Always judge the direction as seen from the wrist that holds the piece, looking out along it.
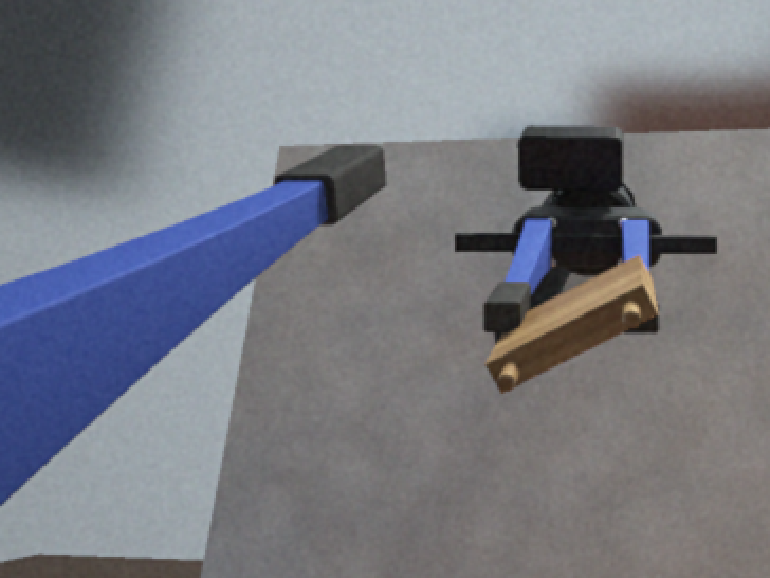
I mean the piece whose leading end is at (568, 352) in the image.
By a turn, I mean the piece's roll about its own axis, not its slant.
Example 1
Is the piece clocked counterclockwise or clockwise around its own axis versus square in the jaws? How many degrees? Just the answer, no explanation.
clockwise, 28.0°

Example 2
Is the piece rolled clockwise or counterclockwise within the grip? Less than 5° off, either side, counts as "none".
clockwise
